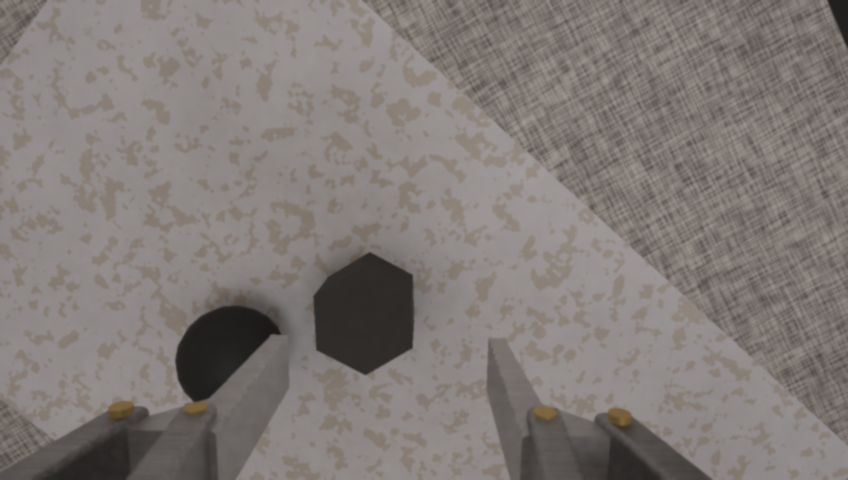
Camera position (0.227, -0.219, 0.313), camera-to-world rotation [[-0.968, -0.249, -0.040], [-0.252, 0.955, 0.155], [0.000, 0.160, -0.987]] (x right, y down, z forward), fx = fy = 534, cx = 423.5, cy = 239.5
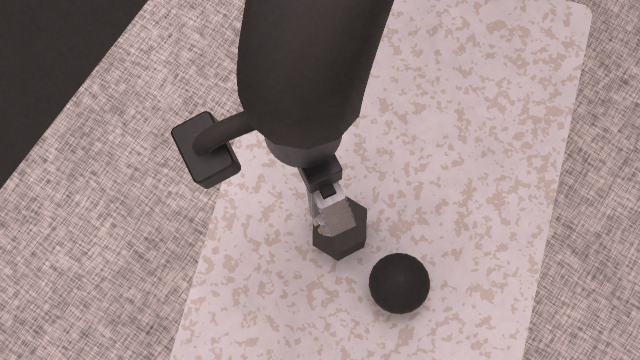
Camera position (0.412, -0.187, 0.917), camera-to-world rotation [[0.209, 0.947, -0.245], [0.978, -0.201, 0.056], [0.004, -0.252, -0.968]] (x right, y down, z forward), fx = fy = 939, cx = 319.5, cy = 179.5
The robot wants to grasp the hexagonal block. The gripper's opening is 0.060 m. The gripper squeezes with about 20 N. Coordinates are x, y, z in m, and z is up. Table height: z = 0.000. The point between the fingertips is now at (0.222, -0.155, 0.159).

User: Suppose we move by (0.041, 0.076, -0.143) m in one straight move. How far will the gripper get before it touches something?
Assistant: About 0.125 m

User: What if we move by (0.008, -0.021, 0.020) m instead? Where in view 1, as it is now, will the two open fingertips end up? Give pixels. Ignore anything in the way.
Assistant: (256, 310) and (488, 313)

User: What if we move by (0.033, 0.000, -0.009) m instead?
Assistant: (195, 326) and (384, 329)
